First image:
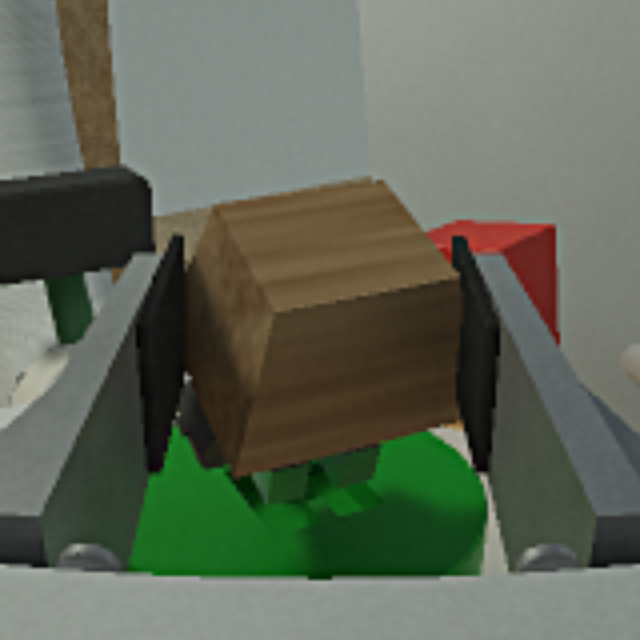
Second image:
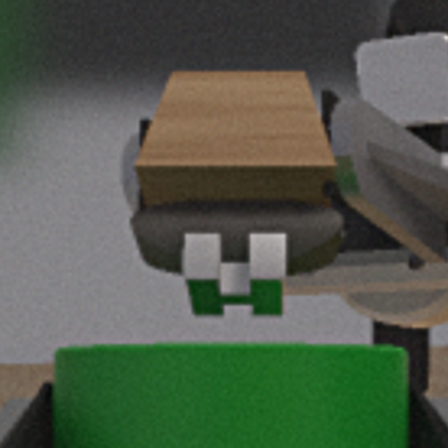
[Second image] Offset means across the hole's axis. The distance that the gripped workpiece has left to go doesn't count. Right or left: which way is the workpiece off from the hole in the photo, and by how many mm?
Right, 2.7 mm

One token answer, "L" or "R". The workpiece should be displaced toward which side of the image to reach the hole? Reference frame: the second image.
L

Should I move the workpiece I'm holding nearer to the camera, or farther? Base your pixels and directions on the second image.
I should move it nearer.

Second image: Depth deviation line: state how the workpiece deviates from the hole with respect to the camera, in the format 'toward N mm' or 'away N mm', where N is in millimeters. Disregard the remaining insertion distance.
away 3.7 mm

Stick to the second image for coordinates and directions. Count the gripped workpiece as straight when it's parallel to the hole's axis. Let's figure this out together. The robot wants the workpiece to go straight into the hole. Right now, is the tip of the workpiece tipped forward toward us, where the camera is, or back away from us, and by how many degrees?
Forward toward us, 17 degrees.

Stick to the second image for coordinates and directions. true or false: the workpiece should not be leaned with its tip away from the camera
false
